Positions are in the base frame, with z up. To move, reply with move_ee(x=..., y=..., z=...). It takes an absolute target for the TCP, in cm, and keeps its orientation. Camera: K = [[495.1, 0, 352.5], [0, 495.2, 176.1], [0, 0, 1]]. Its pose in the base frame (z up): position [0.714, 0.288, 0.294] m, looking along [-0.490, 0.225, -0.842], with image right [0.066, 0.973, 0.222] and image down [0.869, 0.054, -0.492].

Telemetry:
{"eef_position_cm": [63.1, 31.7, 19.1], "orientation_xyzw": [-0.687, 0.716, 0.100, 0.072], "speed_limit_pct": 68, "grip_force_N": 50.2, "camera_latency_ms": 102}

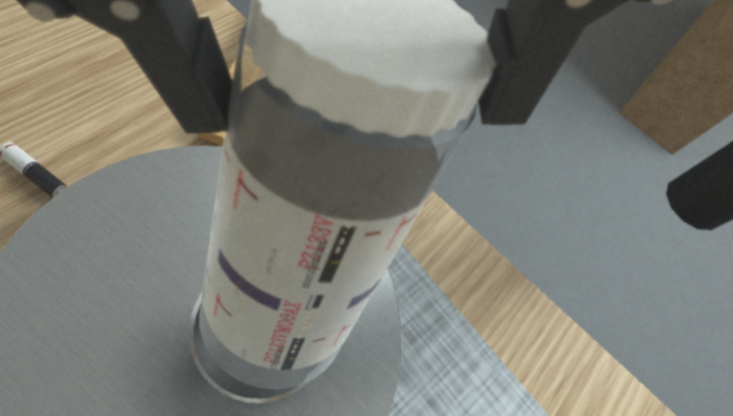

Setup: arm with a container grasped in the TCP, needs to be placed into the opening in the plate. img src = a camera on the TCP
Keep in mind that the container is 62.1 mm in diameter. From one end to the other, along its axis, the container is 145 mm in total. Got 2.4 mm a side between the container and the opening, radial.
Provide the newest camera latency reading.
102 ms
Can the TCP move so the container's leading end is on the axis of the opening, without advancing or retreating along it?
move_ee(x=62.5, y=31.5, z=19.1)
